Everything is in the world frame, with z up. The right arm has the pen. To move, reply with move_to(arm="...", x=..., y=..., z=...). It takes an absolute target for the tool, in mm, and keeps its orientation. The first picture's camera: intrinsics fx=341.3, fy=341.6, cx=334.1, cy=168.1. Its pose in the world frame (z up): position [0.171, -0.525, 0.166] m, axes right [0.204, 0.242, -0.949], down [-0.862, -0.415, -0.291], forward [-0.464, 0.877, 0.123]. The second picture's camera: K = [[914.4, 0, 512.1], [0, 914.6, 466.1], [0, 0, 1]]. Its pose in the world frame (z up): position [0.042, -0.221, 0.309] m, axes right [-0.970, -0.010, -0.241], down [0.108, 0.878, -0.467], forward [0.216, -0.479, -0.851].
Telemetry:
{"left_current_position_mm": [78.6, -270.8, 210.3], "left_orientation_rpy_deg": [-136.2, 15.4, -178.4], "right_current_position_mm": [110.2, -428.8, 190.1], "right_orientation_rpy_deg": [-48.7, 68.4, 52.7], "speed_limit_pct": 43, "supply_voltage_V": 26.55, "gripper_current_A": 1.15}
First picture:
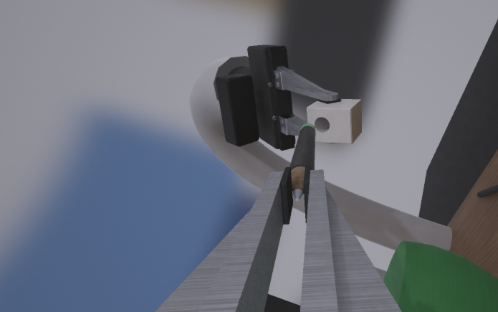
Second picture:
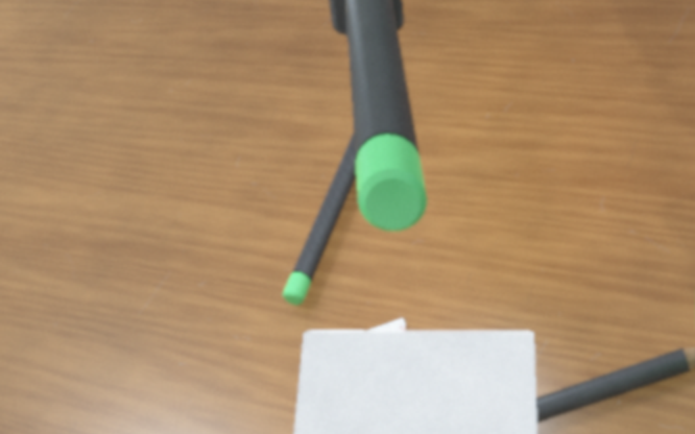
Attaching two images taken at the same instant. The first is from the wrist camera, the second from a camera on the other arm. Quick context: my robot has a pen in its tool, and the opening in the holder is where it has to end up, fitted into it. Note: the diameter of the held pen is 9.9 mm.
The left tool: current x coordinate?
78.6

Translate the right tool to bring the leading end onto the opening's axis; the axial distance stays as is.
move_to(arm="right", x=105.4, y=-428.9, z=189.7)

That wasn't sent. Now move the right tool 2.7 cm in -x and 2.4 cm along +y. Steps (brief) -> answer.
Now at [110.2, -428.8, 190.1]
Move by [-27.0, 24.0, 0.0]
x: 110.2 - 27.0 = 83.2
y: -428.8 + 24.0 = -404.8
z: 190.1 + 0.0 = 190.1
So: move_to(arm="right", x=83.2, y=-404.8, z=190.1)
